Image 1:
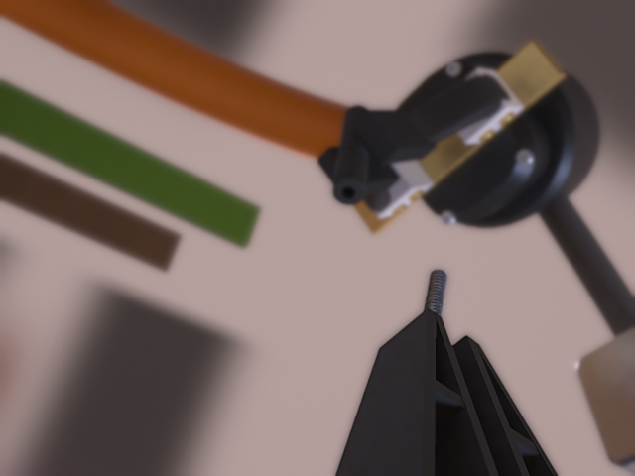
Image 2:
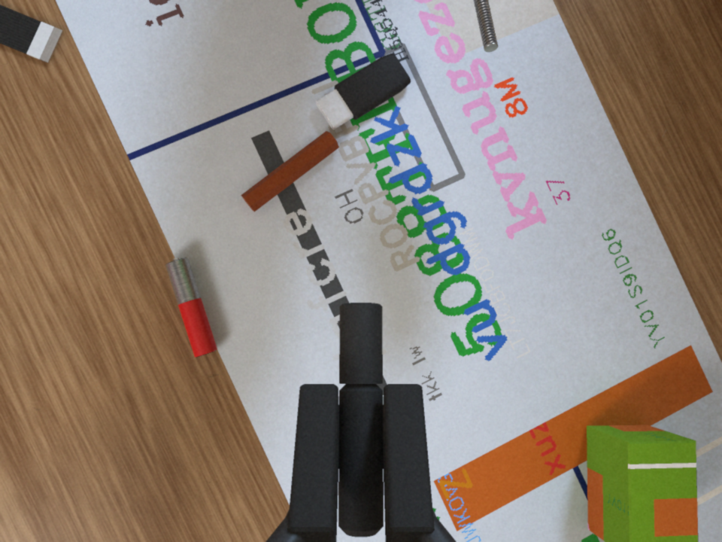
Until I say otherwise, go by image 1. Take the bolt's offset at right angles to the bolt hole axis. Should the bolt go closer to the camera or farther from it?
Farther
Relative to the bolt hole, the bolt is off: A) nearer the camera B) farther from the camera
A
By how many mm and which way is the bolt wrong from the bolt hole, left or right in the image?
18 mm right
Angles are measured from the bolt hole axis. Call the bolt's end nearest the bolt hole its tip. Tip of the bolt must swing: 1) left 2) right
1
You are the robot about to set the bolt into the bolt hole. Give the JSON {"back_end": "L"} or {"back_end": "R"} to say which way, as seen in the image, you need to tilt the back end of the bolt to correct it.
{"back_end": "R"}
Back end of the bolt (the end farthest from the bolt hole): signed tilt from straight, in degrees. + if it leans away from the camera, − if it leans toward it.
4°
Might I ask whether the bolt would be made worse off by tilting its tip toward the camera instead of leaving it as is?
Yes
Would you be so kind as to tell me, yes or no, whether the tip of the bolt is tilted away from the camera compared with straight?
No
